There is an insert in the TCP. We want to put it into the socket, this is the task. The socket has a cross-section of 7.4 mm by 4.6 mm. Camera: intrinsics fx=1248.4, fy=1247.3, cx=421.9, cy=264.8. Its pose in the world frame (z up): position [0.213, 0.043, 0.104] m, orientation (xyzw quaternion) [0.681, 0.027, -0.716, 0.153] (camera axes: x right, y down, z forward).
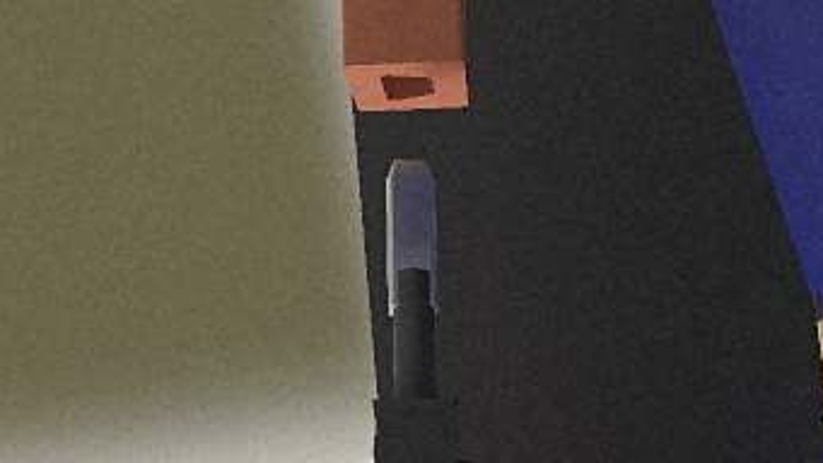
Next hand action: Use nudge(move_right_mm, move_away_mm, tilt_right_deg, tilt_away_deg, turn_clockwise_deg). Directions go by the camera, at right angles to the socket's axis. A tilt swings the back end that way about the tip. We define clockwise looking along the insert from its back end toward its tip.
nudge(0.0, 0.0, 0, 0, -4)
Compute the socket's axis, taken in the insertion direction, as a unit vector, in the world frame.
[-0.42, 0.90, -0.13]
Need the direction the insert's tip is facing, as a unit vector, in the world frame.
[-0.42, 0.90, -0.13]
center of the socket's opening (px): (408, 87)
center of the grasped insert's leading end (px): (410, 165)
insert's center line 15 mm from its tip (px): (413, 331)
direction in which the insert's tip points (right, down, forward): [-0.02, -0.98, 0.17]
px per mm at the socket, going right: 11.0
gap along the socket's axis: 7.4 mm
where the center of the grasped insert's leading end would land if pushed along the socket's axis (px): (408, 87)
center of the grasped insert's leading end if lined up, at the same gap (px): (410, 165)
